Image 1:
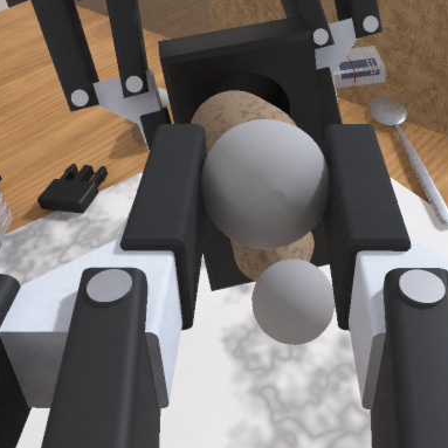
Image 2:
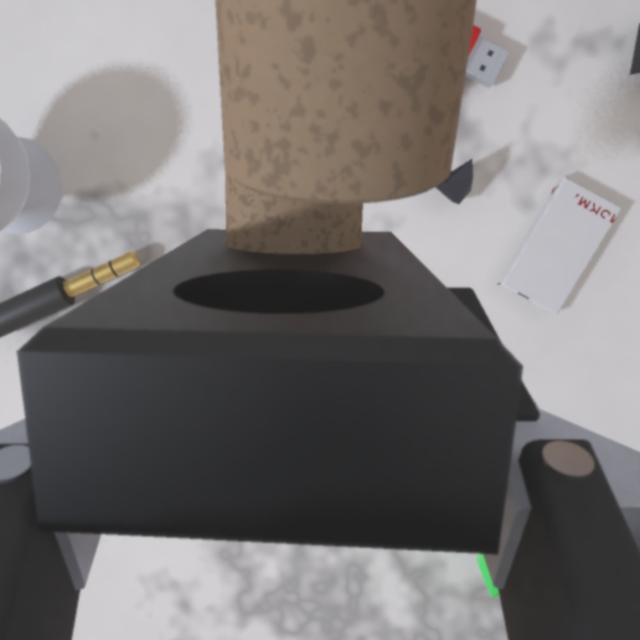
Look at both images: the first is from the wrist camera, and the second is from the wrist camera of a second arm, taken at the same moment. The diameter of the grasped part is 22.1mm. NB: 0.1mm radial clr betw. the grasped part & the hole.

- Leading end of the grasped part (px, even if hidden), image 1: (234, 136)
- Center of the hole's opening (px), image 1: (249, 114)
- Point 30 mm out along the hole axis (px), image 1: (272, 165)
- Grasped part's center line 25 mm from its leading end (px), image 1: (246, 154)
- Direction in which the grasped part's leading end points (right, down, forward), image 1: [-0.14, -0.18, 0.97]
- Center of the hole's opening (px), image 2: (278, 287)
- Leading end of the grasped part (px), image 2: (335, 167)
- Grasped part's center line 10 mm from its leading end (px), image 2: (340, 57)
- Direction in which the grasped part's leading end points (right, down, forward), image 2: [0.01, 0.85, 0.53]
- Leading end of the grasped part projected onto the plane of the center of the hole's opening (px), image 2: (331, 289)
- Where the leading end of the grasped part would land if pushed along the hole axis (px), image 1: (227, 117)
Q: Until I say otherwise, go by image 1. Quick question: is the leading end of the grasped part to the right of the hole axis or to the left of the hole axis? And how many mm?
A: 5 mm left
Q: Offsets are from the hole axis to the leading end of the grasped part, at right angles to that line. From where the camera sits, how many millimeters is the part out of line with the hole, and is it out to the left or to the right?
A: 5 mm, to the left
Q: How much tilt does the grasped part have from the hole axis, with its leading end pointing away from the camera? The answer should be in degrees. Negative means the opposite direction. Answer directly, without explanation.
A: 15
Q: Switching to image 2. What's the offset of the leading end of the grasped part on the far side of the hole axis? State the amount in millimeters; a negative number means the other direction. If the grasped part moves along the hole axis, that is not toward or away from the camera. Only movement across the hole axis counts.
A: 0
